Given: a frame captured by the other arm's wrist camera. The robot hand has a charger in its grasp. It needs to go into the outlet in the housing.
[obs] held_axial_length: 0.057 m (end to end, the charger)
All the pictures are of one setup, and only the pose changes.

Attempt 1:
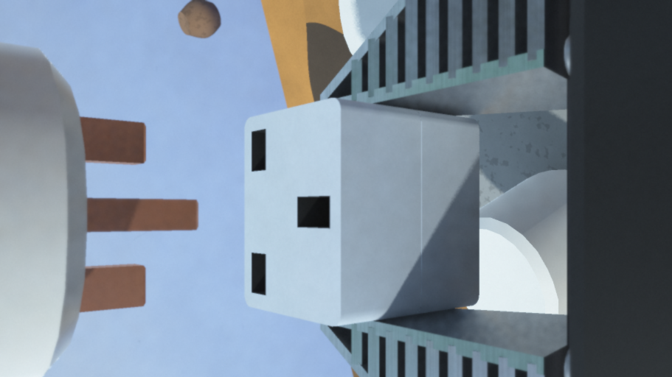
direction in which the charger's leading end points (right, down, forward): [0.76, 0.00, 0.64]

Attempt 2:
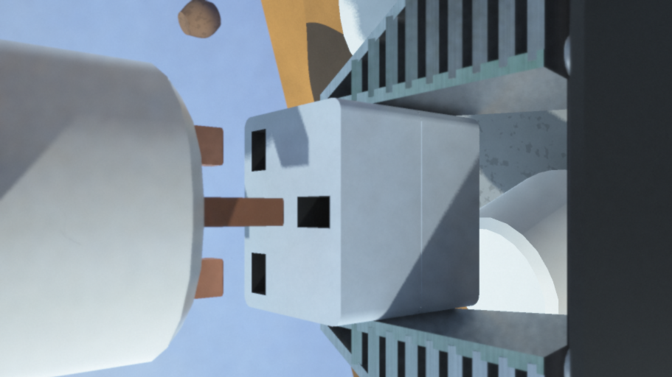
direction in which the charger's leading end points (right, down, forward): [0.76, 0.00, 0.65]

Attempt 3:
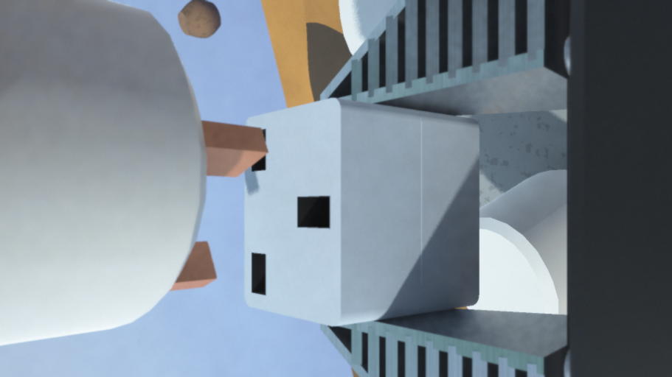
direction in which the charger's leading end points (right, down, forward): [0.65, 0.00, 0.76]
